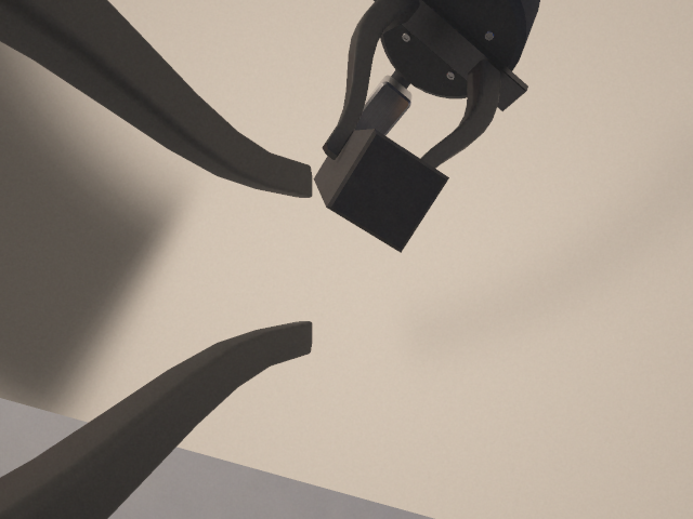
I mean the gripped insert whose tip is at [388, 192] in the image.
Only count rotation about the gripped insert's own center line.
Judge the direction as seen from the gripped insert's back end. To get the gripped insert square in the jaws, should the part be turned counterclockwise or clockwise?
Counterclockwise
